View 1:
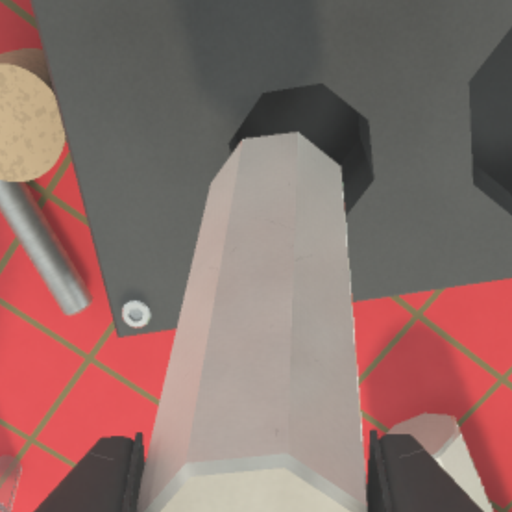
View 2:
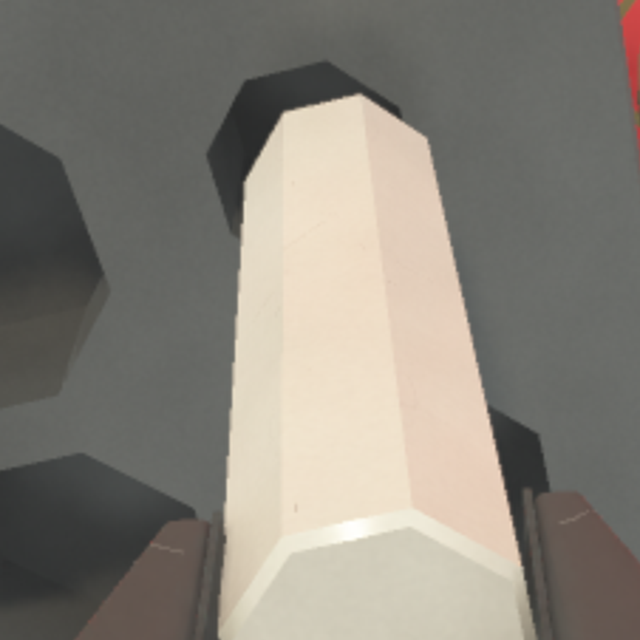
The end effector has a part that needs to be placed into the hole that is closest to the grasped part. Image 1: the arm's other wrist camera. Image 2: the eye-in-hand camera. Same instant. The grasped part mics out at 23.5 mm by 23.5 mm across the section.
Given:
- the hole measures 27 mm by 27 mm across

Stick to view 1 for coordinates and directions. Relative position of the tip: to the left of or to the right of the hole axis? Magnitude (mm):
left, 5 mm
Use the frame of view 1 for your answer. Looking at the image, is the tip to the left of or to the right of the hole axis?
left
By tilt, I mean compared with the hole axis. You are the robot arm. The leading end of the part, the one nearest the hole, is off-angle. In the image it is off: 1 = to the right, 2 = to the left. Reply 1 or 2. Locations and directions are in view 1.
1
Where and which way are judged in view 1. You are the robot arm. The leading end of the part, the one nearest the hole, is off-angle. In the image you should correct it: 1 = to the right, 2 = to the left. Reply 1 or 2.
2
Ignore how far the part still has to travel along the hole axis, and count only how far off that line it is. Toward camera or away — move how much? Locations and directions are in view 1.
2 mm toward the camera.
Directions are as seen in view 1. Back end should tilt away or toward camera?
toward
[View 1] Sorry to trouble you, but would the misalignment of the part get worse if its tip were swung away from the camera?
No
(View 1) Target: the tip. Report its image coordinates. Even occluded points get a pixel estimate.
(279, 200)
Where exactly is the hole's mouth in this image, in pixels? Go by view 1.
(302, 161)
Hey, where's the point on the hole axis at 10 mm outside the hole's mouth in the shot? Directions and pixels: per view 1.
(304, 176)
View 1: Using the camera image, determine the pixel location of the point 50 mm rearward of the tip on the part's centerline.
(270, 319)
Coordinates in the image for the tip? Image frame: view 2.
(345, 195)
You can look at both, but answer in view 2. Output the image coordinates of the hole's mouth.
(313, 172)
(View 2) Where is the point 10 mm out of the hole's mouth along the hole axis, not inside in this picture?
(311, 199)
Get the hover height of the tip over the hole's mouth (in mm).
16 mm
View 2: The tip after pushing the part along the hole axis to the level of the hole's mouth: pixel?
(346, 151)
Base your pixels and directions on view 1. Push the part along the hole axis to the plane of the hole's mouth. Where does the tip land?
(277, 174)
